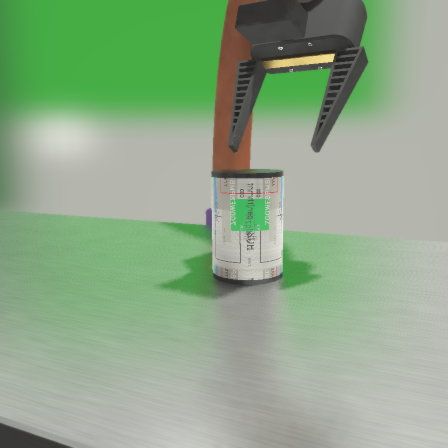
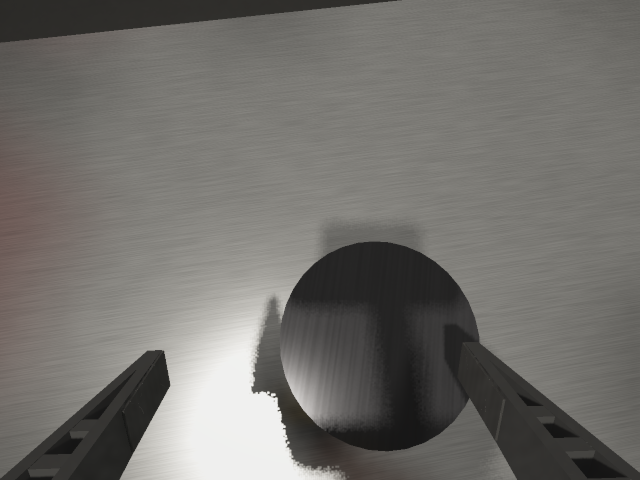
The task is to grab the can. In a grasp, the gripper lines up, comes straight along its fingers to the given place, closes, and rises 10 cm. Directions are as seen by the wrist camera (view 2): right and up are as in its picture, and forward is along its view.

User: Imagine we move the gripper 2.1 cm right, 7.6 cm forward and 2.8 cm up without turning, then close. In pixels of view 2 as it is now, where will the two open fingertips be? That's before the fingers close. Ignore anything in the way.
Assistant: (274, 259) and (440, 256)

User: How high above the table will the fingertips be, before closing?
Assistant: 6.8 cm

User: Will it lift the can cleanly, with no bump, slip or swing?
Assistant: Yes.
